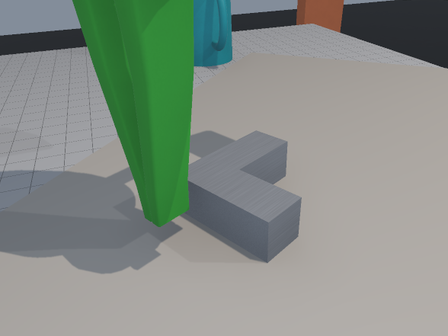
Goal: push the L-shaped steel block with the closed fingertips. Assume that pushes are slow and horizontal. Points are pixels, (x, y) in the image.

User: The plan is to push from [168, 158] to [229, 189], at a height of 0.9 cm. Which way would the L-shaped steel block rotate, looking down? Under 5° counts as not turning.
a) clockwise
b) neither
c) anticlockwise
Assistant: b
